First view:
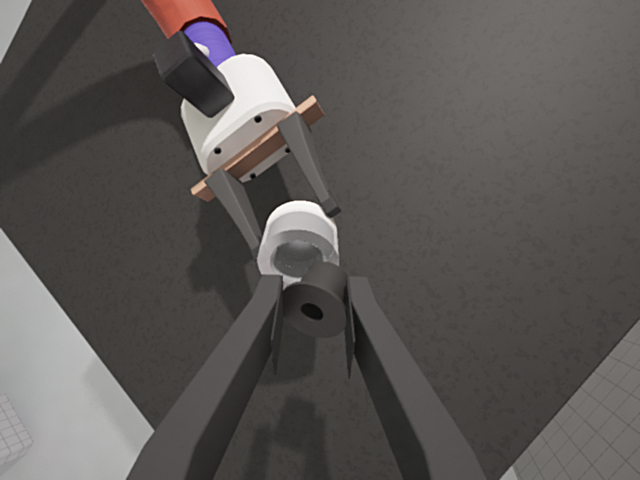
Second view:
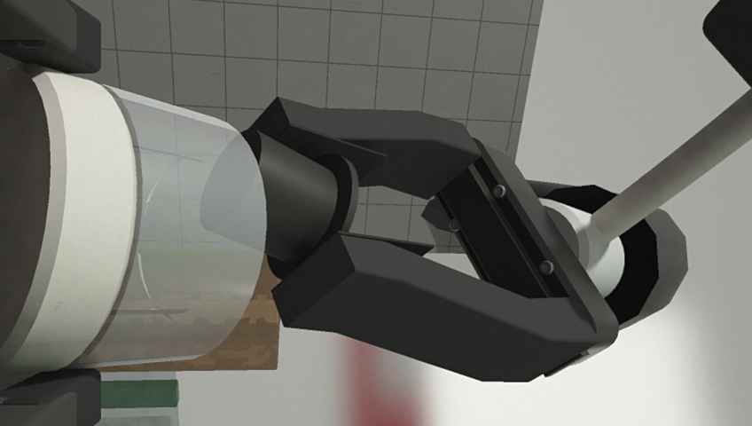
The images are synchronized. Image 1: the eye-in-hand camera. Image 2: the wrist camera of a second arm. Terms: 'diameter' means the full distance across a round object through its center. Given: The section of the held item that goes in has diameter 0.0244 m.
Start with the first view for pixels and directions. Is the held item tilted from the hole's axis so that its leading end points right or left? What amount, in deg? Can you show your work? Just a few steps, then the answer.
Leading end at [327, 280]
20 mm back along its center line: [314, 307]
If it were straight, that would be at [328, 309]
The difference has a component of 14.0 px left
At about 2.15 px/mm, that's 14.0 / 2.15 = 6.5 mm
Its tail end leans asin(6.5 / 20) = 19° that way, so its leading end points right
Answer: Right, 19 degrees
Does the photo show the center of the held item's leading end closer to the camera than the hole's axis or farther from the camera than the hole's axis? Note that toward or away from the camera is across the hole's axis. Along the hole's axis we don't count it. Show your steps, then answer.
The first view: leading end at [327, 280], hole at [298, 263]
The second view: leading end at [229, 178], hole at [186, 235]
Let g be the gap along the axis, d the offset away from the first view's camera, and s the offset to the right in the first view
s ≈ 16.1 mm
In the first view it looks 7.3 mm out along the axis: 0.62 g + 0.78 d - 0.06 s = 7.3
In the second view it looks 7.4 mm out along the axis: 0.84 g - 0.43 d - 0.34 s = 7.4
Solving: g = 14.7 mm, d = -1.1 mm
Answer: Closer
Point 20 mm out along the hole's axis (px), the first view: [295, 288]
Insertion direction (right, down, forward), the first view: [0.00, -0.56, 0.83]
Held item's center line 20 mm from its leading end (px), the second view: [301, 213]
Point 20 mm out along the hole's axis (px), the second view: [267, 244]
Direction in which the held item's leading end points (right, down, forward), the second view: [-0.72, -0.37, -0.58]
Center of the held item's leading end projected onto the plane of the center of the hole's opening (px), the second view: [168, 166]
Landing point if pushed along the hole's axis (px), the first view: [327, 262]
